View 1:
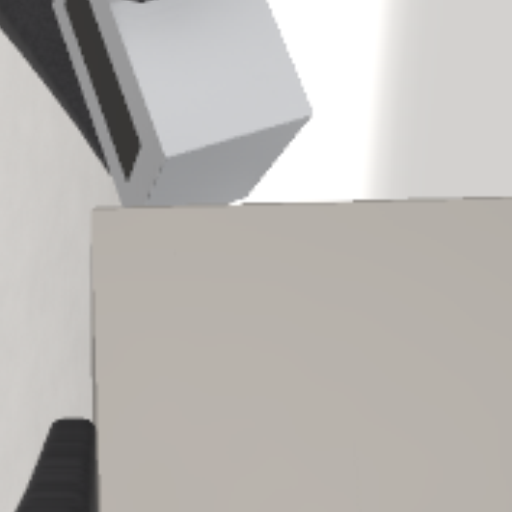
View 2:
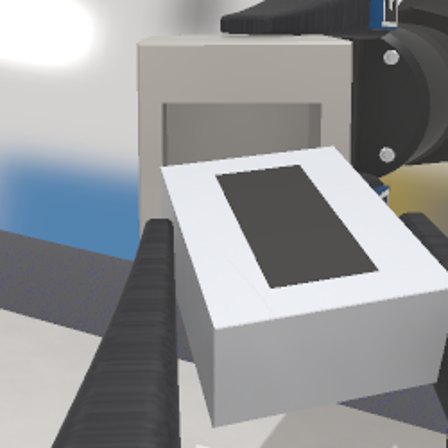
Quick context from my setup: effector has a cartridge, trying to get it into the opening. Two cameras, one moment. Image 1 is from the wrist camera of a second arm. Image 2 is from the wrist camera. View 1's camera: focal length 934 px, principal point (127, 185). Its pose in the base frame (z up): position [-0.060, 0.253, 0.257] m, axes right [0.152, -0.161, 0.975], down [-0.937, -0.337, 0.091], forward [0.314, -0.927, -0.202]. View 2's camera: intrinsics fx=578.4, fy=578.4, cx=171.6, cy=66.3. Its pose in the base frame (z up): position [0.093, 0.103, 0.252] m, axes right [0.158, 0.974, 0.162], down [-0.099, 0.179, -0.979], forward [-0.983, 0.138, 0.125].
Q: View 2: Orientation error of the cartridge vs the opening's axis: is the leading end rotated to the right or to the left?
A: Left
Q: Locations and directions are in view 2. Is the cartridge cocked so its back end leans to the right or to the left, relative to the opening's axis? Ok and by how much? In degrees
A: Right, 15°
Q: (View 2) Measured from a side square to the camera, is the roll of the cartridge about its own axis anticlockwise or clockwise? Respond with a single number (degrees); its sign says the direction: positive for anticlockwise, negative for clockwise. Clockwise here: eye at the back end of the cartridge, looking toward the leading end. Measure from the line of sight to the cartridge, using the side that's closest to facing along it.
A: -26
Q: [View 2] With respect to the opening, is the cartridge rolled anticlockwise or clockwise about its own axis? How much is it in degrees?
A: Anticlockwise, 2°
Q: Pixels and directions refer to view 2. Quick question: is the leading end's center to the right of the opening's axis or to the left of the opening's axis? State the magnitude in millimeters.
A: 0 mm
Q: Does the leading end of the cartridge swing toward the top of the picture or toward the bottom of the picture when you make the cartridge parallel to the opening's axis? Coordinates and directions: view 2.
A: Down
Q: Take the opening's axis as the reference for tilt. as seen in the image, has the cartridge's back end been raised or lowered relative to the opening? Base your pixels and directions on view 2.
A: it's been lowered.
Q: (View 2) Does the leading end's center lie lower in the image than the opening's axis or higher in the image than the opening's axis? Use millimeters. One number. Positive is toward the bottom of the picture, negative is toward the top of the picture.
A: 6
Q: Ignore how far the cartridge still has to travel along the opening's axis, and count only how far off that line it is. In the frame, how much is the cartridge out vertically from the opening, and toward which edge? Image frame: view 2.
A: 6 mm, toward the bottom edge
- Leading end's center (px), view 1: (212, 181)
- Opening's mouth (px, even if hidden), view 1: (276, 298)
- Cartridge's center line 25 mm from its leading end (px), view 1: (149, 14)
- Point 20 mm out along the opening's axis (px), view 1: (257, 160)
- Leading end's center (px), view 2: (247, 196)
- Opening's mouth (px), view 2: (240, 145)
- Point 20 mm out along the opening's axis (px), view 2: (247, 169)
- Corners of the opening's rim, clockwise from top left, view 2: (162, 102), (321, 103), (320, 187), (162, 186)
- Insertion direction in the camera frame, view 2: [0.06, -0.10, 0.99]
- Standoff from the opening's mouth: 17 mm
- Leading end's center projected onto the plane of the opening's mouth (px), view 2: (242, 172)
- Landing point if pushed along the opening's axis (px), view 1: (225, 299)
